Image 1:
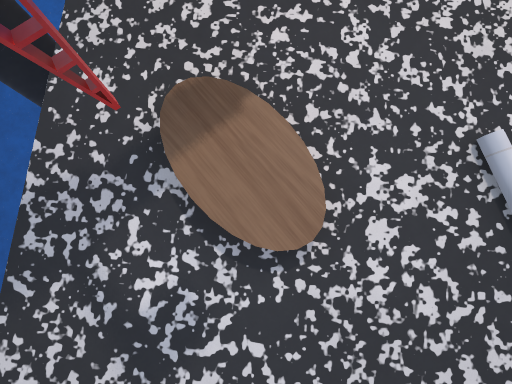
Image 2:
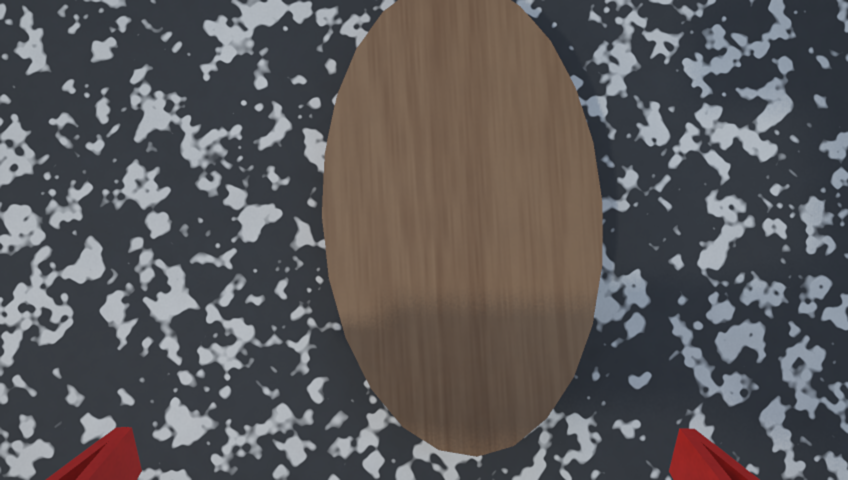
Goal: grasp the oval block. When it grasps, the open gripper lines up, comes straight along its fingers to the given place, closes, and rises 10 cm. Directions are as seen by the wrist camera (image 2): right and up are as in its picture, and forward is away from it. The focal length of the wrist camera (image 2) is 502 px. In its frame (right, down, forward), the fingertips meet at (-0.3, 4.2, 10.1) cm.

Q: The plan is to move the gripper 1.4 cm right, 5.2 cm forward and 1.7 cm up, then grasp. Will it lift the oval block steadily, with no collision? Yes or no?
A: Yes

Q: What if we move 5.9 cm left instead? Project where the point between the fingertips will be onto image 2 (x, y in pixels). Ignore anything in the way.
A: (116, 449)
